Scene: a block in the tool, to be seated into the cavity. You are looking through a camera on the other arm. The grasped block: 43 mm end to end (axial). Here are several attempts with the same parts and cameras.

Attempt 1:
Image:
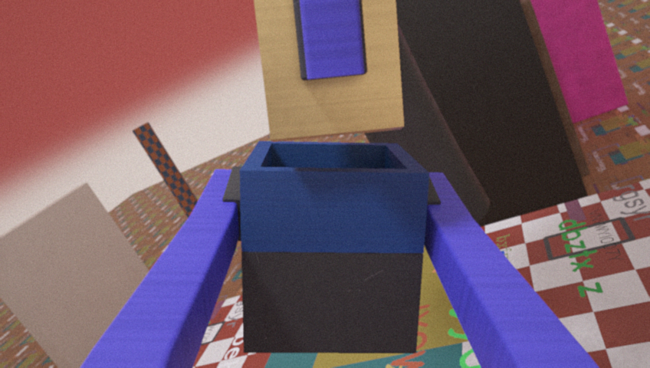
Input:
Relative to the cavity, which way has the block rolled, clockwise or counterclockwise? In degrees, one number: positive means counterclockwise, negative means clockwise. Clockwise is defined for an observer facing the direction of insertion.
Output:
1
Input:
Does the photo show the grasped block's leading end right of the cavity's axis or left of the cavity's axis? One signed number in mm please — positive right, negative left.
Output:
0.6
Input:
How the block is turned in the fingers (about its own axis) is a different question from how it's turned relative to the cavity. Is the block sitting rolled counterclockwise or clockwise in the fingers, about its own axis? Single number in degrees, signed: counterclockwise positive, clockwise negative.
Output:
0
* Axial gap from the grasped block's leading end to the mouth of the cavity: 9.2 mm

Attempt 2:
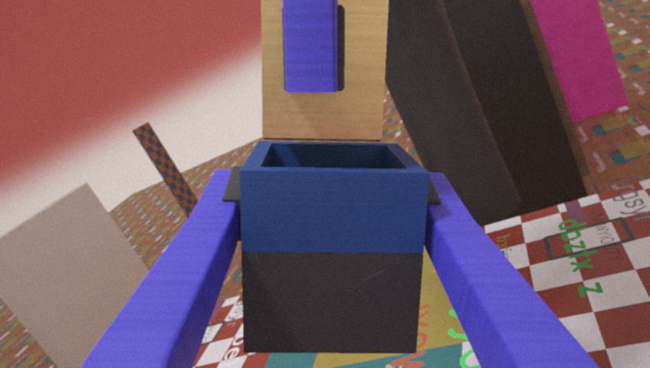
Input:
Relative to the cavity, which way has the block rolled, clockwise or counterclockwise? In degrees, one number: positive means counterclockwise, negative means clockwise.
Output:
0
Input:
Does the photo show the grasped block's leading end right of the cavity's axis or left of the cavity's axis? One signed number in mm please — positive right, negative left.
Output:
-3.3
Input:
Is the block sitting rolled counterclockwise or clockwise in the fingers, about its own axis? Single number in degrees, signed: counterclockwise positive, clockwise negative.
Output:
7
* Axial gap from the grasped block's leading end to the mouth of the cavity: 6.6 mm

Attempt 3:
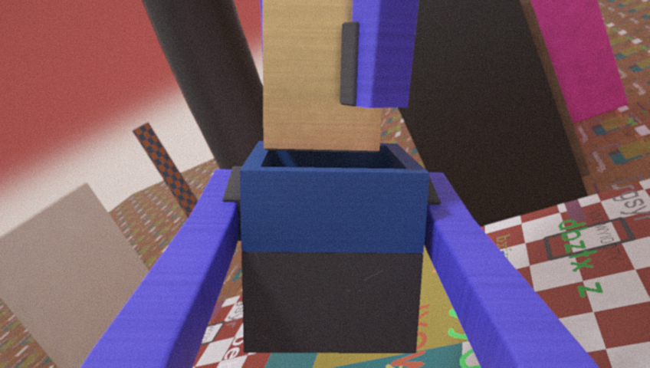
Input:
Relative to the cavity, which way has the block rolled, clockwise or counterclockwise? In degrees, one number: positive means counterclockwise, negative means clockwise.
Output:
-2
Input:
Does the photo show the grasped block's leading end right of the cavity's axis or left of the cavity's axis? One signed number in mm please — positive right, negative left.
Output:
-2.9
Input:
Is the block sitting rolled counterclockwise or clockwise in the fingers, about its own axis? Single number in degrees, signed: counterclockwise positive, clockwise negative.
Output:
-29
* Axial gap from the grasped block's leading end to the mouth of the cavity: 3.1 mm

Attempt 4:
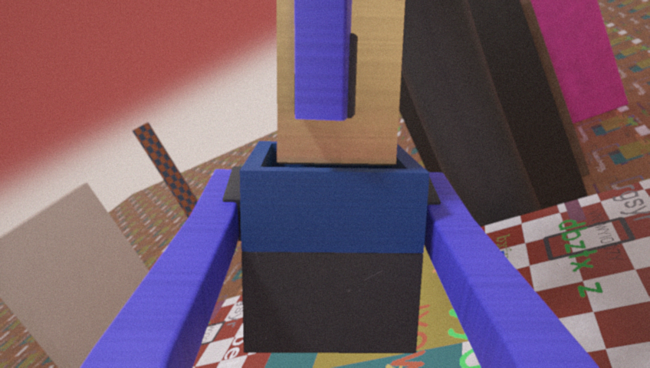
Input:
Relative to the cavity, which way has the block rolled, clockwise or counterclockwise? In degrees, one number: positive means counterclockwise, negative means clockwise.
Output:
0
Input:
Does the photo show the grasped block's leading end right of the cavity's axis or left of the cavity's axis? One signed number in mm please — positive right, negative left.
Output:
0.8
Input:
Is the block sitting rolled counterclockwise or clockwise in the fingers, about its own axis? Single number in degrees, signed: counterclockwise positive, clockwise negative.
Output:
10
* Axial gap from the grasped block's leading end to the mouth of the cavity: 0.2 mm

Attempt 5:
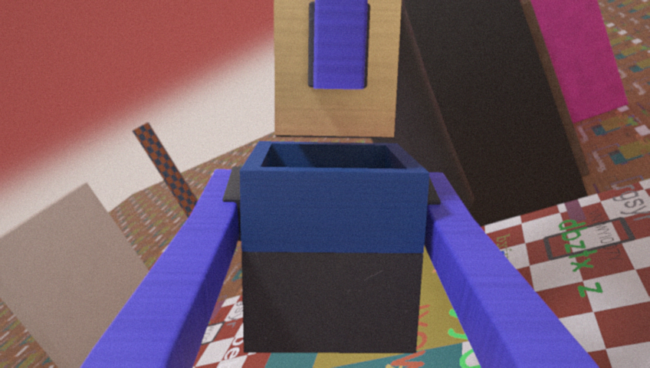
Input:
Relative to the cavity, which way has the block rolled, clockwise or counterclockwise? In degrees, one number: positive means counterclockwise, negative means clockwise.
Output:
0
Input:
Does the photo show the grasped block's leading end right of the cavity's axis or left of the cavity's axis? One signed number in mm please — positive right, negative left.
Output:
0.0
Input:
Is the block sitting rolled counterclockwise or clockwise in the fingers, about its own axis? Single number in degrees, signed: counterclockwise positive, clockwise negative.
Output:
0
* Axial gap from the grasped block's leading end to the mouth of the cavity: 7.4 mm

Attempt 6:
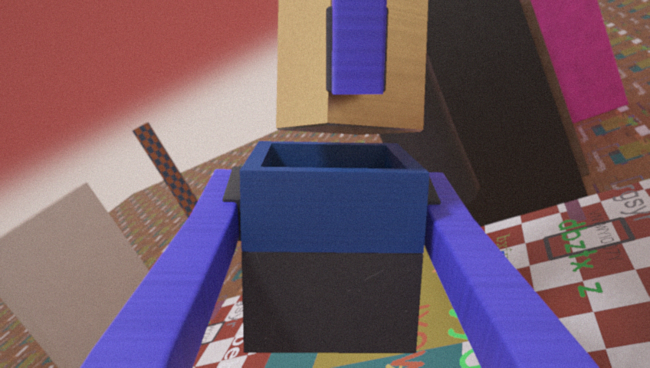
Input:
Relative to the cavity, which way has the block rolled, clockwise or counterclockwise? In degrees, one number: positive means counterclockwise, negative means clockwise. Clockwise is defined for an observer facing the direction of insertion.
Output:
28
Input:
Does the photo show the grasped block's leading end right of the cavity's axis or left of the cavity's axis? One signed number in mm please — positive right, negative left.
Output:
4.4
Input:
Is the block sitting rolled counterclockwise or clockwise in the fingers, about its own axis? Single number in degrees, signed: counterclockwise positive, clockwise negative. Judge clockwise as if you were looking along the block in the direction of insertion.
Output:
28
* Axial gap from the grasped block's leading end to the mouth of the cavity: 7.3 mm

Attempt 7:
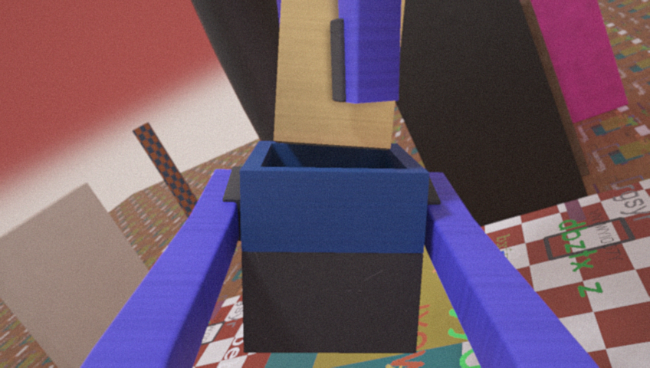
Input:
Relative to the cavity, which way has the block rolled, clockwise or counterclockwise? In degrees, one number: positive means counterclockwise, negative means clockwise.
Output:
2
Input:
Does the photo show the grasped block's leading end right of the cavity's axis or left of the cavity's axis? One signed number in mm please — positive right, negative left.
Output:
-1.0
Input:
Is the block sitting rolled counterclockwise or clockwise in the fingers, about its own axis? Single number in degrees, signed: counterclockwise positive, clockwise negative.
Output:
-18
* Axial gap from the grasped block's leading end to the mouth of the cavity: 3.8 mm

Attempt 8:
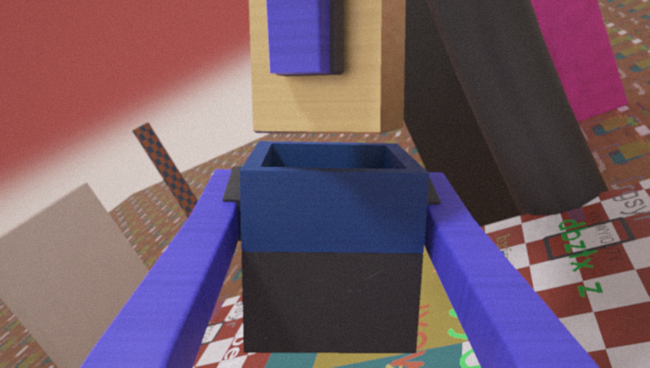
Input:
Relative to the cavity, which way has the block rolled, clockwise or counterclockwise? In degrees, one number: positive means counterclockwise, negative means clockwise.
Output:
-20
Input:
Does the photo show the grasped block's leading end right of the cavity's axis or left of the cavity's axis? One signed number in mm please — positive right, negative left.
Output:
0.6
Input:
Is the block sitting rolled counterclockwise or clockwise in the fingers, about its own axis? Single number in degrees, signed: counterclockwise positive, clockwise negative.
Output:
0
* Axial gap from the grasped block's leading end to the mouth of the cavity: 9.4 mm
